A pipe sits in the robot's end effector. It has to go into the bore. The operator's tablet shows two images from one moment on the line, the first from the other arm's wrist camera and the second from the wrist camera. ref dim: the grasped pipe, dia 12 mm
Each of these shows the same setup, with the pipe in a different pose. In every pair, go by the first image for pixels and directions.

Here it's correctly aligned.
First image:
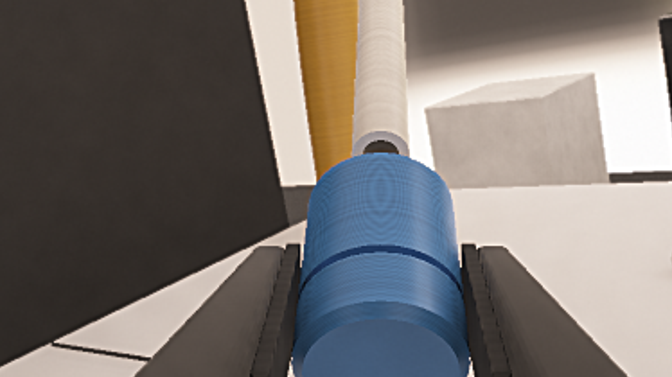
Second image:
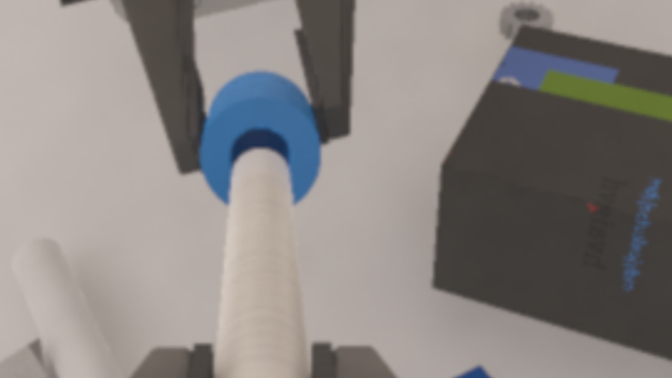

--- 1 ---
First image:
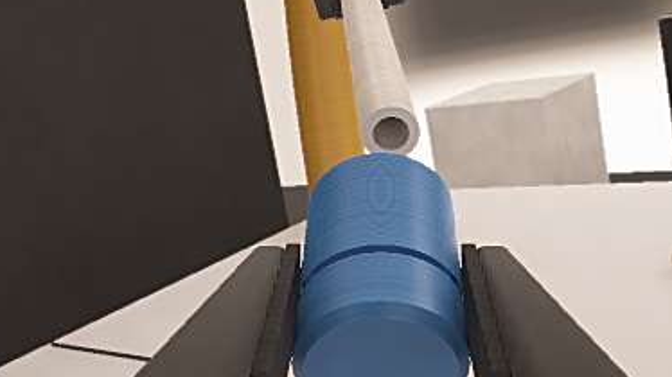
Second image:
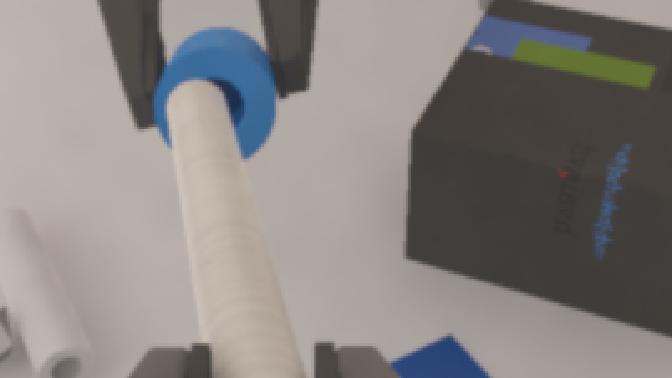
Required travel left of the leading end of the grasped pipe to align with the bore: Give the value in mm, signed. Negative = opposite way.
2
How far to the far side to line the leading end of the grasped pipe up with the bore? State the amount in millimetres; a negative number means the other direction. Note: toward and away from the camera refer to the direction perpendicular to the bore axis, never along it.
4
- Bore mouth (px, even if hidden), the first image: (380, 211)

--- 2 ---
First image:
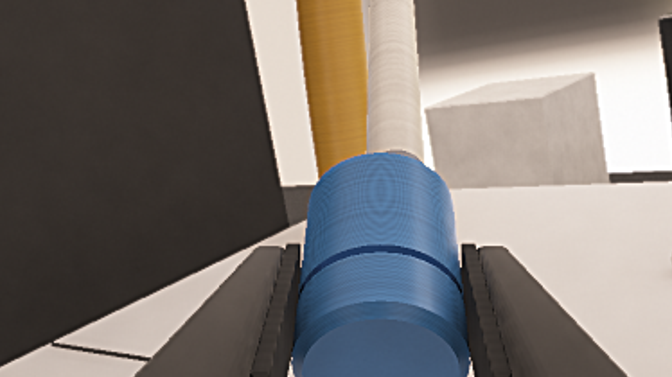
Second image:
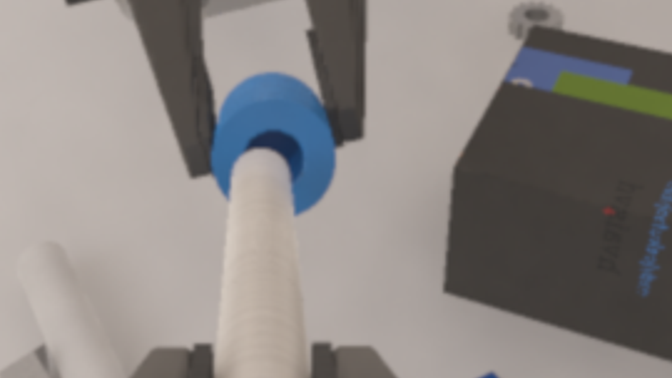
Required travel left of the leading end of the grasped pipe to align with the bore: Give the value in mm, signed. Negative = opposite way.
3
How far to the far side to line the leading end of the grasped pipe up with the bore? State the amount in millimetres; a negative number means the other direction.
0
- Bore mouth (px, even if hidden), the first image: (380, 211)
